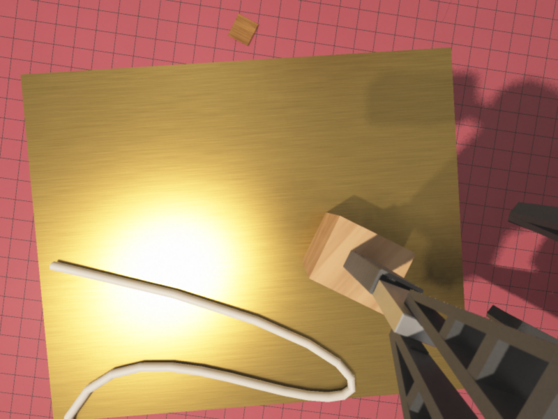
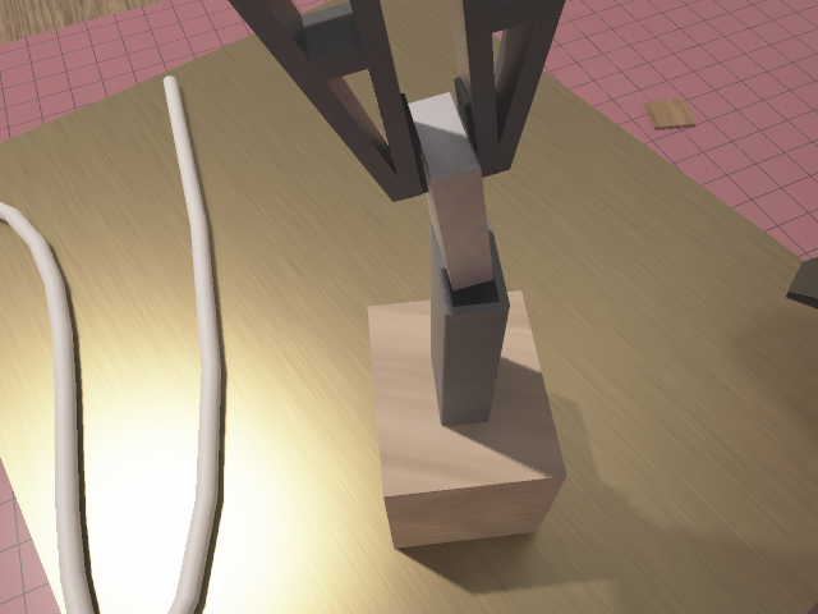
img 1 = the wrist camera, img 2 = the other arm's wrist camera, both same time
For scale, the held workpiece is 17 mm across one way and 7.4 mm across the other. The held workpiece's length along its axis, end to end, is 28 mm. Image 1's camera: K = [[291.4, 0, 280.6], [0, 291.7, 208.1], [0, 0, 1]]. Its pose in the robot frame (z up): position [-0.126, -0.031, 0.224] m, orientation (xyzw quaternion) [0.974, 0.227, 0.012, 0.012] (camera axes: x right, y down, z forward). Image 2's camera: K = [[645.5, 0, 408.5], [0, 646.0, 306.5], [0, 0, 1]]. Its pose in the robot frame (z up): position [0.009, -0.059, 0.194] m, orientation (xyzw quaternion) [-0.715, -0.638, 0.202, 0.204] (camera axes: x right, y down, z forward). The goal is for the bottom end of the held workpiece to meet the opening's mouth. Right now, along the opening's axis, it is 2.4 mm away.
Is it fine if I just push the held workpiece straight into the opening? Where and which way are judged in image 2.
Not yet. Tilt the held workpiece's rear end 8.2 degrees to the right, pivoting on its tip. Roll it 5.8 degrees clockwise, as seen from its rear end. Move the held workpiece 1 mm to the right and 1 mm nearer to the camera. Then push it straight in.
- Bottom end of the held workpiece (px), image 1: [394, 293]
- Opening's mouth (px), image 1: [396, 291]
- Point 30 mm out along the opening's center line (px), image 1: [433, 319]
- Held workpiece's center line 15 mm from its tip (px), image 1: [407, 311]
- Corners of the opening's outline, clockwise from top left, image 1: [382, 273], [419, 291], [410, 308], [373, 291]
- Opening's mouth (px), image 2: [468, 263]
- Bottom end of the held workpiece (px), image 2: [461, 249]
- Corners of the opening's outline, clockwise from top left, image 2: [439, 228], [482, 224], [499, 301], [452, 306]
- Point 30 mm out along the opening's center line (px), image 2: [478, 139]
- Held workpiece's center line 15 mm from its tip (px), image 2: [451, 194]
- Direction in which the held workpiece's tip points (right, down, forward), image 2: [0.17, 0.53, 0.83]
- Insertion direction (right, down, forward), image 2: [0.03, 0.55, 0.84]
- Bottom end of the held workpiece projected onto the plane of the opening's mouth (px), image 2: [461, 257]
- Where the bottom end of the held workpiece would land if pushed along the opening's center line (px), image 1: [392, 292]
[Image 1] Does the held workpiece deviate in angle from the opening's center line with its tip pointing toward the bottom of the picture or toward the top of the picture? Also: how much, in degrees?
7.5 degrees up
